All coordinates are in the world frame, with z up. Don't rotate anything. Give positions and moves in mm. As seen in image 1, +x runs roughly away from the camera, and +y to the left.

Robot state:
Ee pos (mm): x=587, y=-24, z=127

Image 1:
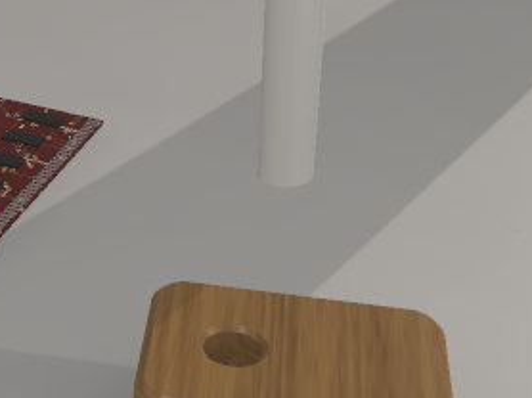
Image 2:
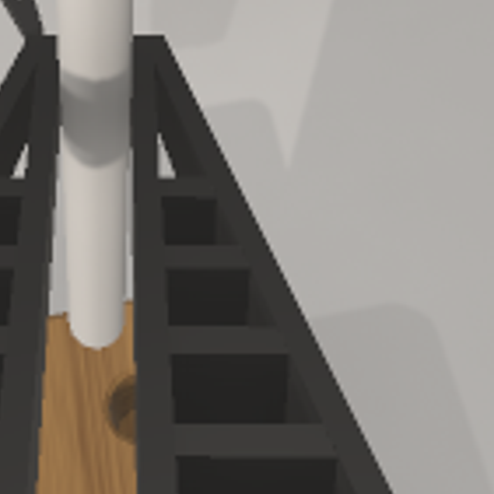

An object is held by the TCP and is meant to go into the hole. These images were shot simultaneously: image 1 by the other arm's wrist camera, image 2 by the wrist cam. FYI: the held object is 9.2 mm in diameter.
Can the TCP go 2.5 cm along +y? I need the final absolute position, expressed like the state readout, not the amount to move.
x=587, y=1, z=127
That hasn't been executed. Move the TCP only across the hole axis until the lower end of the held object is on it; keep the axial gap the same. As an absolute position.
x=588, y=-20, z=127
